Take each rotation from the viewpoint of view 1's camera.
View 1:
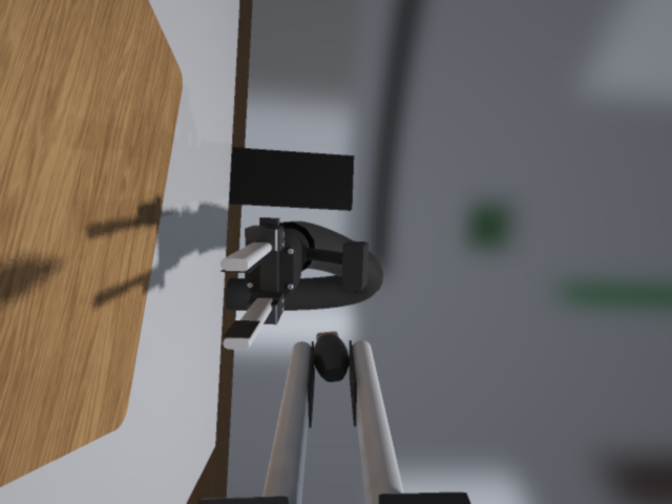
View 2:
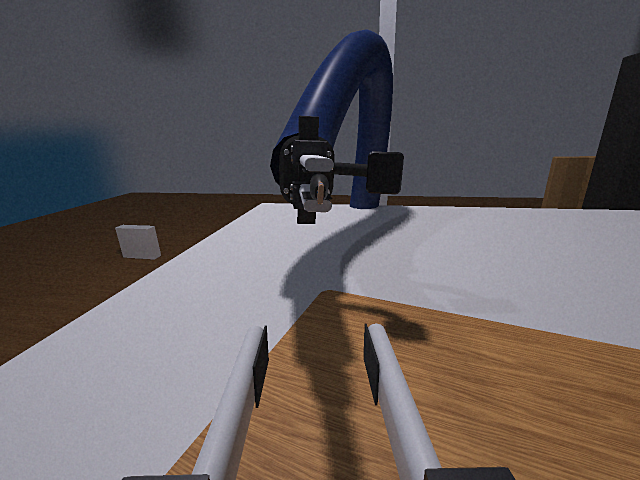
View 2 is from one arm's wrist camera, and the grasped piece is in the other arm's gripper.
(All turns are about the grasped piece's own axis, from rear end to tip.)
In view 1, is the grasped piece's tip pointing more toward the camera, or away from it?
Away
